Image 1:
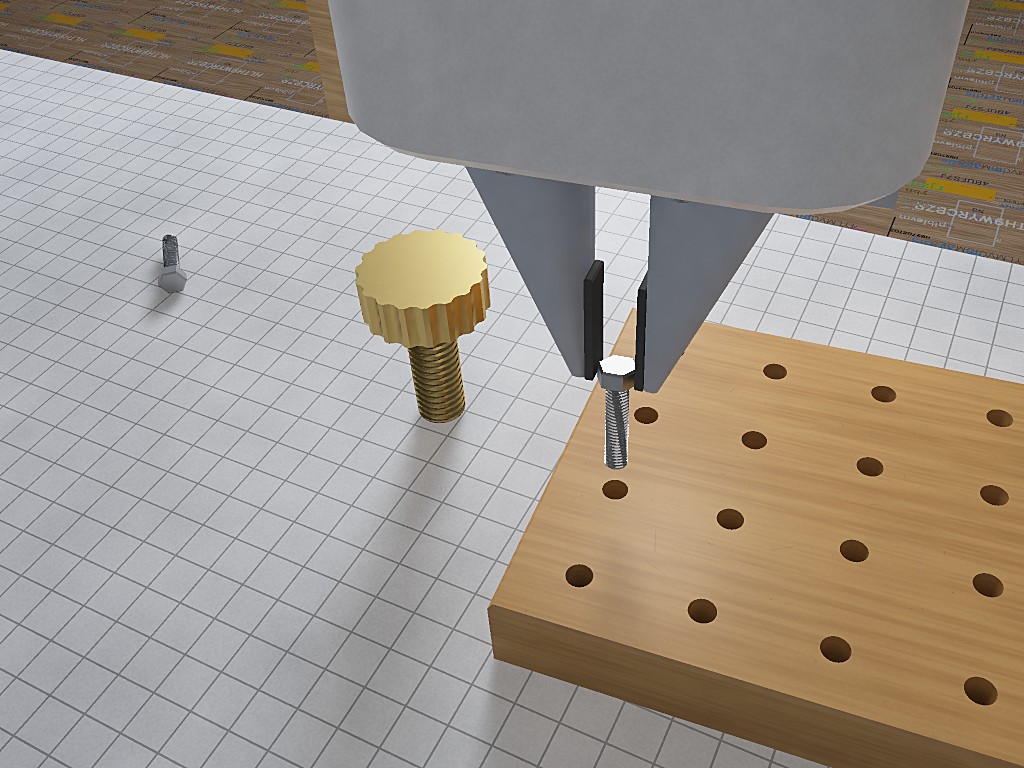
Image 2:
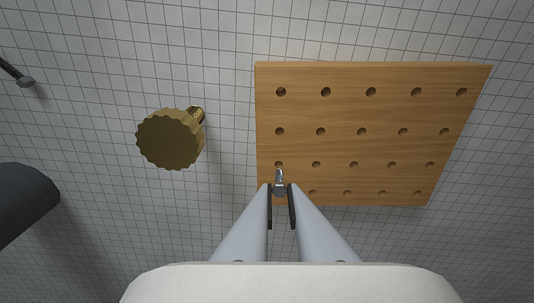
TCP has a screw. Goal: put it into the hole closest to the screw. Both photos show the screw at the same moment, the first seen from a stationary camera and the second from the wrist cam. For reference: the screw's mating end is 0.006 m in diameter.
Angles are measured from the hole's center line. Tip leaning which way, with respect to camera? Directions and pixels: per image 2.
Away from the camera.

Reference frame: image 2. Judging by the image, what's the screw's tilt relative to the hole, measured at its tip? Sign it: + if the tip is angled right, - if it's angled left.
2°

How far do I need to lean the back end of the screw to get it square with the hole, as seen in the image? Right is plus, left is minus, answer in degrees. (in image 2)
2°

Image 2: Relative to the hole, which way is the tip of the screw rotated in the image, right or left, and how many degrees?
Right, 2 degrees
